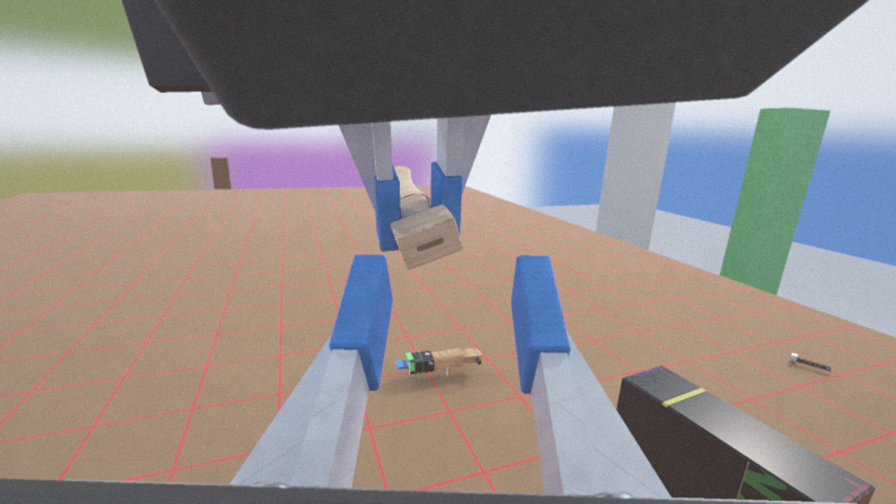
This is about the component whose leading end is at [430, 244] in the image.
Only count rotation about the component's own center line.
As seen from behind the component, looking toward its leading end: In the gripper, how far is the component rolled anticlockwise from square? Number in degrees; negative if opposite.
-16
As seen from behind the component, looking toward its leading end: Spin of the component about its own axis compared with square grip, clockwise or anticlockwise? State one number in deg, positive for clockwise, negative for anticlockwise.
16
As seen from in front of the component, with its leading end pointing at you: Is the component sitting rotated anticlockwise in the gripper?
Yes
